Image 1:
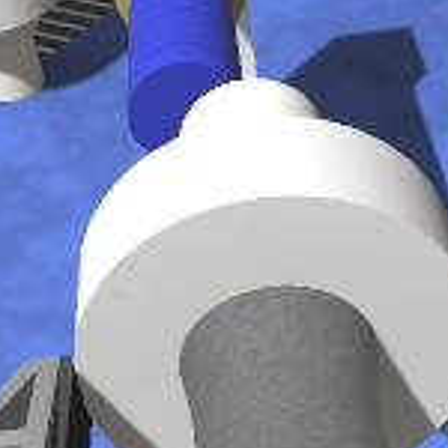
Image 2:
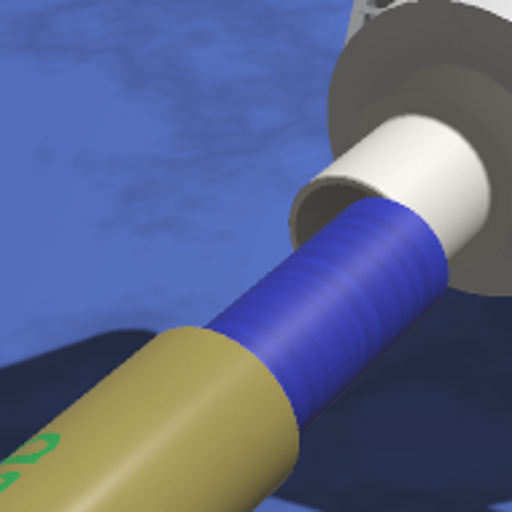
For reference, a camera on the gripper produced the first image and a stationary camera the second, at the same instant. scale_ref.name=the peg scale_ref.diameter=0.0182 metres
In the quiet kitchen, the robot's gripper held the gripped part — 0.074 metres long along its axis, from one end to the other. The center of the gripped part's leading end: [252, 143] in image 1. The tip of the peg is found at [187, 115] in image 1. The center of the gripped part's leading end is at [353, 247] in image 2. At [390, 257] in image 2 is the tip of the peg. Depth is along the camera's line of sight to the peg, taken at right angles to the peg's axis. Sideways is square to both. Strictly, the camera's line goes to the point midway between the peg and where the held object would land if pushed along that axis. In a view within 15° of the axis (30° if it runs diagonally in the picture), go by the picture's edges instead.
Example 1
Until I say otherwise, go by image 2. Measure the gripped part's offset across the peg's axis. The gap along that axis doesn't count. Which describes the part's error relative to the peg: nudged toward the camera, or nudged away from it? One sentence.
It's nudged away from the camera.
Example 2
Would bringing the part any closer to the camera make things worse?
No
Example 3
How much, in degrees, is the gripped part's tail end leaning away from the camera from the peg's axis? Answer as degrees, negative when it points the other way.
0
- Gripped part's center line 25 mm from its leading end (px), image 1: [264, 243]
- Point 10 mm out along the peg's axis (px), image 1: [189, 151]
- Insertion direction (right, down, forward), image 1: [-0.08, -0.67, 0.74]
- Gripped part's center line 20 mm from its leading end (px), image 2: [422, 188]
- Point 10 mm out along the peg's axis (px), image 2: [426, 226]
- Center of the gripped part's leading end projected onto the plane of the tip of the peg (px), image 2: [334, 263]
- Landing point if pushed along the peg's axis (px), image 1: [250, 125]
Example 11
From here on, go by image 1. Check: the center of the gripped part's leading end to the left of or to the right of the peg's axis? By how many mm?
9.5 mm right
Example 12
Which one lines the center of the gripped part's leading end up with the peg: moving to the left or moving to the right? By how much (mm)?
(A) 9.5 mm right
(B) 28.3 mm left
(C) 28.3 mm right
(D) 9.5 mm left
D
